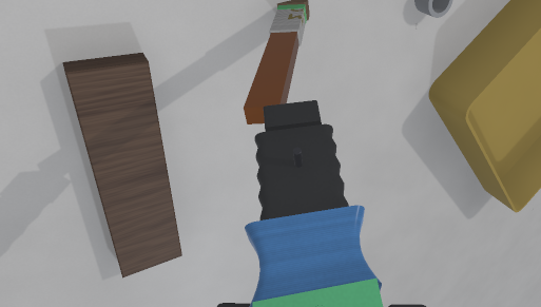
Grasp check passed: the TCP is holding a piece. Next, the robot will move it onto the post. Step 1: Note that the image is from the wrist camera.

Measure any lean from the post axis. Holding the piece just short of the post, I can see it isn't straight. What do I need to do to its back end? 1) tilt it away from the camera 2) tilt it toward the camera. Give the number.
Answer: 2
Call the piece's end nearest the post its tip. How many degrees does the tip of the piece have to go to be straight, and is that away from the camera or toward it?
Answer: 15°, away from the camera
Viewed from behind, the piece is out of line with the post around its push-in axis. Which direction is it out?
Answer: Clockwise
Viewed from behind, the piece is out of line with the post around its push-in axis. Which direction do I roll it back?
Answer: Counterclockwise
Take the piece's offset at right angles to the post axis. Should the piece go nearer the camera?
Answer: No
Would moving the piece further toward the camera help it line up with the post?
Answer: No
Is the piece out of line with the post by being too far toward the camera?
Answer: Yes
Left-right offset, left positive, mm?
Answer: -8.7 mm
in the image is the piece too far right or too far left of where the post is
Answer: too far right
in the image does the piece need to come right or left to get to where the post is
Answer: left
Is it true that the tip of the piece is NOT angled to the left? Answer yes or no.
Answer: no
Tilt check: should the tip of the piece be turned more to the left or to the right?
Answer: right
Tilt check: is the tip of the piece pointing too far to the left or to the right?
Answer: left
